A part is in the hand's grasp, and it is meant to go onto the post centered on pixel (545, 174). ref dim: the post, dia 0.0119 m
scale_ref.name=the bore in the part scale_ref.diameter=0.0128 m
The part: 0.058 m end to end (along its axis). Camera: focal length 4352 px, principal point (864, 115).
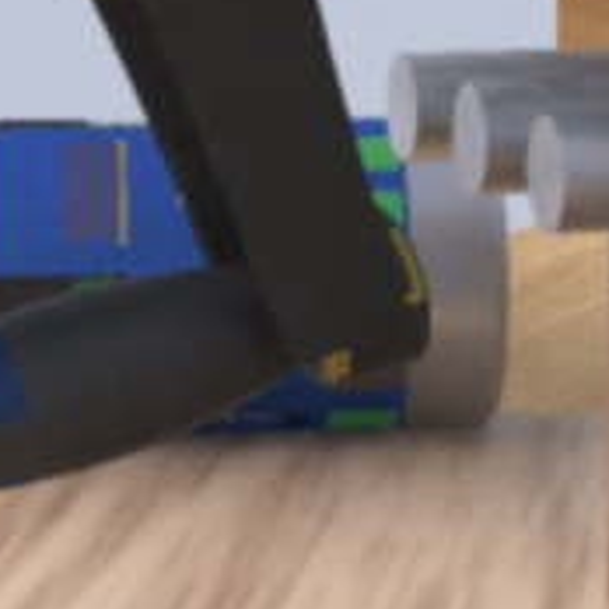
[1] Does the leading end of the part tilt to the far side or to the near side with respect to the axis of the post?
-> far side
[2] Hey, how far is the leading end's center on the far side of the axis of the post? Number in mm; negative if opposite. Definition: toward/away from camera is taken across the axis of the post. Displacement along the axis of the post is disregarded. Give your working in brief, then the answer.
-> Leading end at (391, 281), post at (545, 174)
Gap along the axis ≈ 15.8 mm
Pushed straight on, it lands at (545, 274)
Its miss has a component of 4.5 px to the far side
Scale that way ≈ 3.12 px/mm
Offset = 4.5 / 3.12 = 1.4 mm
Answer: +1.4
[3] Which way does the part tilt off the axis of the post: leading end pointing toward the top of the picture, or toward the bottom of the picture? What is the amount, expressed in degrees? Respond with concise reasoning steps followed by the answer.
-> Leading end at (391, 281)
30 mm back along its center line: (110, 370)
If it were straight, that would be at (85, 296)
The difference has a component of 74.2 px toward the bottom of the picture
At about 10.6 px/mm, that's 74.2 / 10.6 = 7.0 mm
Its tail end leans asin(7.0 / 30) = 13° that way, so its leading end points toward the top of the picture
Answer: 13° up
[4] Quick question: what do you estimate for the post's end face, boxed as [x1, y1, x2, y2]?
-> [527, 114, 564, 234]
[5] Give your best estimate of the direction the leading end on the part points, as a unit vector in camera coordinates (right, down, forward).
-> [0.83, -0.26, 0.50]
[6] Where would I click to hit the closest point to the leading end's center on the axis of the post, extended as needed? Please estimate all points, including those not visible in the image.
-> (390, 180)
